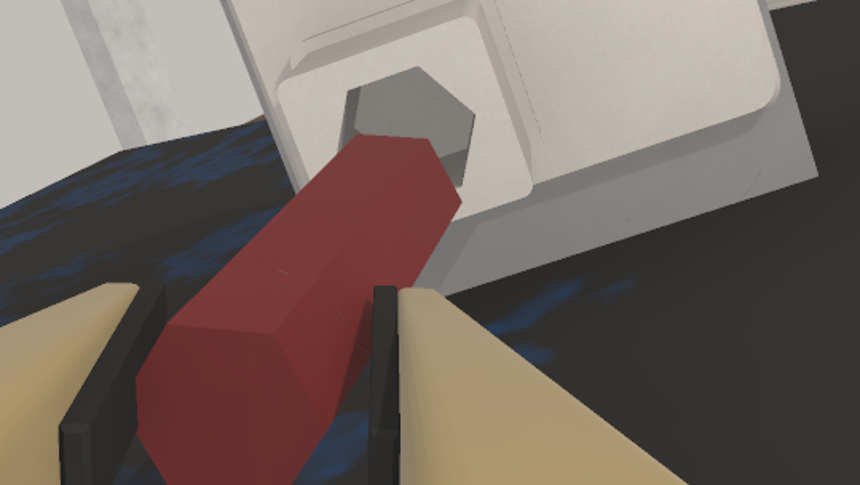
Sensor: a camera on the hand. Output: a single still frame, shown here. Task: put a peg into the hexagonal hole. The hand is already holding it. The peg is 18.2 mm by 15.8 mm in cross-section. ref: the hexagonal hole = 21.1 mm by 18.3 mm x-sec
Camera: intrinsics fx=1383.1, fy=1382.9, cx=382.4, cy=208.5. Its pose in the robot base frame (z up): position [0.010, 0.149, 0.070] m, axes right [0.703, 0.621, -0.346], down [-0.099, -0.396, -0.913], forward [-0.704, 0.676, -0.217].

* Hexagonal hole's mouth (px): [405, 138]
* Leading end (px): [391, 196]
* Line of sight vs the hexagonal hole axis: 13°
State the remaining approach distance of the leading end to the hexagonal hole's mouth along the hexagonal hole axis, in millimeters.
Unclear when looking along the axis: probably 17 to 37 mm. A side view would help.
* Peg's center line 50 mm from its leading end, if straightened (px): [347, 334]
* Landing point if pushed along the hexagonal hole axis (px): [403, 158]
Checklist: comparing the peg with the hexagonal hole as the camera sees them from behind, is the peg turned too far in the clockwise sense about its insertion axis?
Yes
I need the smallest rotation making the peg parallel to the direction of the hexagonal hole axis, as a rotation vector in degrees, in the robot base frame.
[1, 0, 8]
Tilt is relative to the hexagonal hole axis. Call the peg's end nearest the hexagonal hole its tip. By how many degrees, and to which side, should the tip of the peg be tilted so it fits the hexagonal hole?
8° to the left
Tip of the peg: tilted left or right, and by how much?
Right by 8°
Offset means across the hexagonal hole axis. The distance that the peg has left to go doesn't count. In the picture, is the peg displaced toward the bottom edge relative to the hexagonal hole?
Yes
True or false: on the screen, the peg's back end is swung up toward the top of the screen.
False
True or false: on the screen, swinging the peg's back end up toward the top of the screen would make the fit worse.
False
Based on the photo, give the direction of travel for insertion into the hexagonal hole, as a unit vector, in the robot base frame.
[-0.59, 0.81, 0.00]
